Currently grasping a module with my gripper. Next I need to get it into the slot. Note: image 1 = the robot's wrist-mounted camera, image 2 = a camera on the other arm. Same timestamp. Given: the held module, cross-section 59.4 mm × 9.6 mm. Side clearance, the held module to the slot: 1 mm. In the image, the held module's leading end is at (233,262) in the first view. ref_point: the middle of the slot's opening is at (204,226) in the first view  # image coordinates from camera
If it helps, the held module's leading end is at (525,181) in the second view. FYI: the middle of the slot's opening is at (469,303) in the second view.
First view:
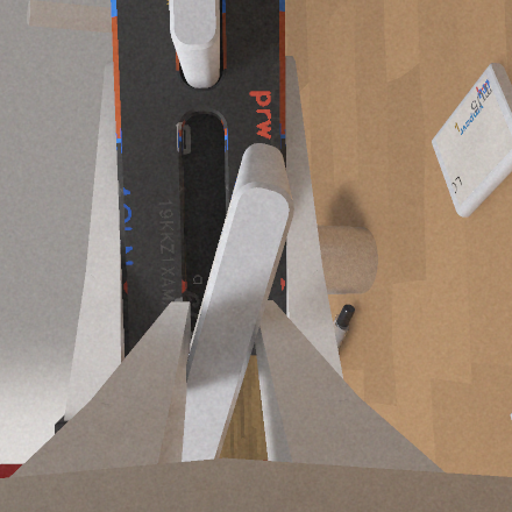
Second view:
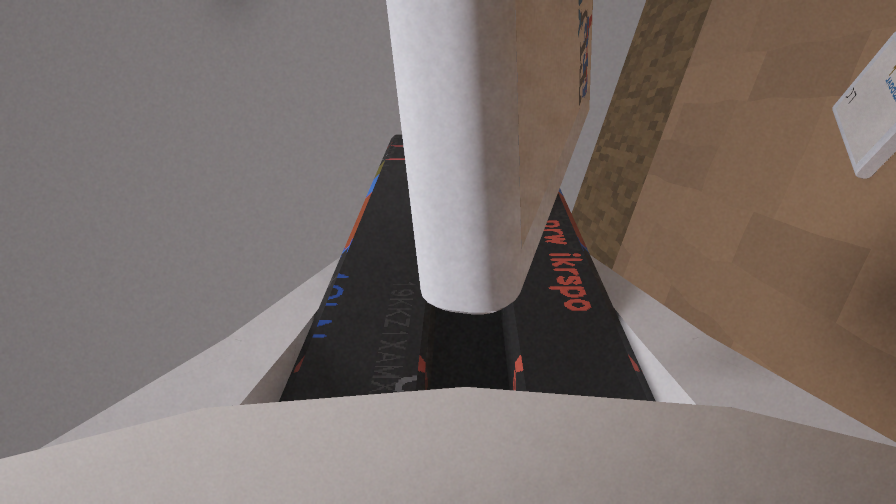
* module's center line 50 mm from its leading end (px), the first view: (223,328)
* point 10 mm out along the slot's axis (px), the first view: (204,228)
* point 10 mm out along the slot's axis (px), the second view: (468,242)
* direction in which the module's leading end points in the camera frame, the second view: [0.08, 0.86, 0.51]
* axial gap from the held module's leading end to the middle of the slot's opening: 21.5 mm
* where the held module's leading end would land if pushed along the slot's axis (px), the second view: (521,328)
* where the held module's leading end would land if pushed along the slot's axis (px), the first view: (232,253)
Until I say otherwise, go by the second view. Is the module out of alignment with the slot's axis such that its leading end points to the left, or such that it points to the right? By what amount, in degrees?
right, 3°
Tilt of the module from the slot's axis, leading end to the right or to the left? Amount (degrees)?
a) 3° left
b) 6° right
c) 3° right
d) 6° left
c
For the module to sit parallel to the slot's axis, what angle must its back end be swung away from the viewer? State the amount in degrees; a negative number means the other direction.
+8
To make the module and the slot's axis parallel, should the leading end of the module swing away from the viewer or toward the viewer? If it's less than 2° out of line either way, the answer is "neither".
toward
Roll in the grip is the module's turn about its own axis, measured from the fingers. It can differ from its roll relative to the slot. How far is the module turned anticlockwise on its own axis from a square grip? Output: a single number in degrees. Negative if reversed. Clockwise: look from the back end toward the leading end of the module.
-16
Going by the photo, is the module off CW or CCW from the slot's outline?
It's off 17° CW.
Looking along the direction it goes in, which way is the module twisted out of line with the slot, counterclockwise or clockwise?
It's twisted 17° clockwise out of line.
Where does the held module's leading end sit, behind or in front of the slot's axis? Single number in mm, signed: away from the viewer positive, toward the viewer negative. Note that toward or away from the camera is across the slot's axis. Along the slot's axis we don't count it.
-7.3
